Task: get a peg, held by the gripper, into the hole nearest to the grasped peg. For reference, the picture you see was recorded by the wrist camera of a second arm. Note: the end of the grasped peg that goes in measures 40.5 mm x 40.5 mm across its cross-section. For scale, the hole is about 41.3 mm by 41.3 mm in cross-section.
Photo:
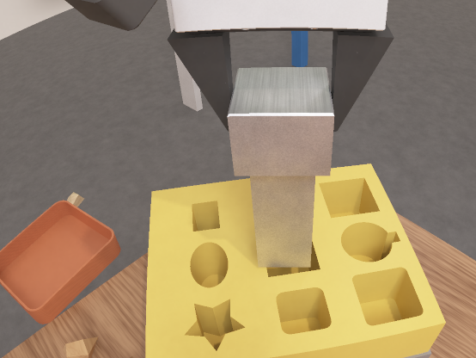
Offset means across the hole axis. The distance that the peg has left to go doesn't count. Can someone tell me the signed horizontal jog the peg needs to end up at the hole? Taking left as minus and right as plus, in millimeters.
+4.0 mm
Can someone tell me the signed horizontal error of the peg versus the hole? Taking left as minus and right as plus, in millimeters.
-4.0 mm
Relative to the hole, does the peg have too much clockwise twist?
Yes.
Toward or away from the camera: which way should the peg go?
Toward the camera
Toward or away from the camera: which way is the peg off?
Away from the camera
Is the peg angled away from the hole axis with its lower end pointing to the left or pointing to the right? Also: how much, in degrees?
right, 0.3°
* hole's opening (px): [289, 252]
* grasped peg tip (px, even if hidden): [284, 248]
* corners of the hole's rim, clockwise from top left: [260, 237], [309, 230], [320, 269], [268, 277]
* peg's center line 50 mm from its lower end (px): [284, 204]
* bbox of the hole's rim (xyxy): [260, 230, 320, 277]
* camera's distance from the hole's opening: 34.1 cm
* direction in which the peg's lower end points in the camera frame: [0.05, 0.70, 0.71]
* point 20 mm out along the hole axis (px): [289, 236]
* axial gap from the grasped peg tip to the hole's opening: 1.7 mm
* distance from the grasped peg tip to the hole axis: 5.5 mm
